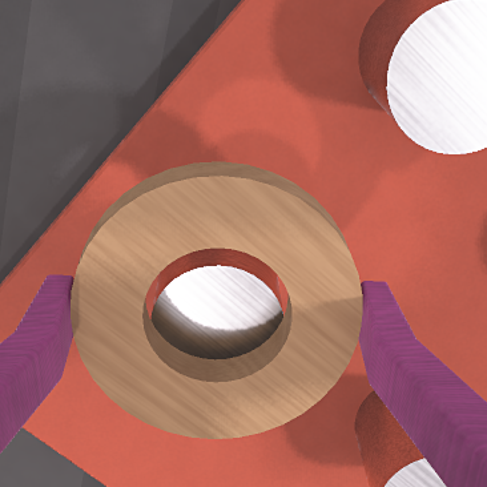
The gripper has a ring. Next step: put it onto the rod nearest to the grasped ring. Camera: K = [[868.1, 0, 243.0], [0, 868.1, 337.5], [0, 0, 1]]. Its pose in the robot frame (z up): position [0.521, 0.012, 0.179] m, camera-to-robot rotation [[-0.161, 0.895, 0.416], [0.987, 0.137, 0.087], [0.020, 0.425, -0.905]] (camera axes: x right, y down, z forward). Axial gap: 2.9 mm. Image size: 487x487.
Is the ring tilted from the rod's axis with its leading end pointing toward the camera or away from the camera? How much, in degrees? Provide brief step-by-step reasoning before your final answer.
Leading end at x=216, y=297
10 mm back along its center line: x=217, y=324
If it were straight, that would be at x=216, y=321
The difference has a component of 2.5 px away from the camera
At about 5.77 px/mm, that's 2.5 / 5.77 = 0.4 mm
Its tail end leans asin(0.4 / 10) = 2° that way, so its leading end points toward the camera
=> toward, 2 degrees

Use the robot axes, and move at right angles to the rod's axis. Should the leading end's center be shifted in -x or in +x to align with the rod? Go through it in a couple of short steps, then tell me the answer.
Move right ≈ 0.2 mm, along [-0.13, 0.99, 0.00]
Move away from the camera ≈ 7.2 mm, along [0.99, 0.13, 0.00]
x: 0.2 × -0.13 + 7.2 × 0.99 = 7.1 mm
=> +x

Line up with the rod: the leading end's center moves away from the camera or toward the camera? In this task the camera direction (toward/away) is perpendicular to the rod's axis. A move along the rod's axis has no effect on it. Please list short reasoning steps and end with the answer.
Leading end at x=216, y=297, rod at x=217, y=328
Gap along the axis ≈ 2.9 mm
Pushed straight on, it lands at x=217, y=290
Its miss has a component of 38.2 px toward the camera
Scale that way ≈ 5.31 px/mm
Offset = 38.2 / 5.31 = 7.2 mm
=> away

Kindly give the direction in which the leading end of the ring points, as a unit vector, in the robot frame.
[-0.04, -0.03, -1.00]

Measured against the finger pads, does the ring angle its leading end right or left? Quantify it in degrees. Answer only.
left, 1 degree

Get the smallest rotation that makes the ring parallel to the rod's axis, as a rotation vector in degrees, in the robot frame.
[2, -2, 0]

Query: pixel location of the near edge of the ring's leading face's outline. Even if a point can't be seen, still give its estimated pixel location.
x=219, y=161

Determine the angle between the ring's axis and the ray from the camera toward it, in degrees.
25 degrees

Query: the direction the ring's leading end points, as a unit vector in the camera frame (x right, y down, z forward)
[-0.04, -0.46, 0.88]

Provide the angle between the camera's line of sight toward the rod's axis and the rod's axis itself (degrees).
25 degrees

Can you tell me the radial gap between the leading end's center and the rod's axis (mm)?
7.2 mm
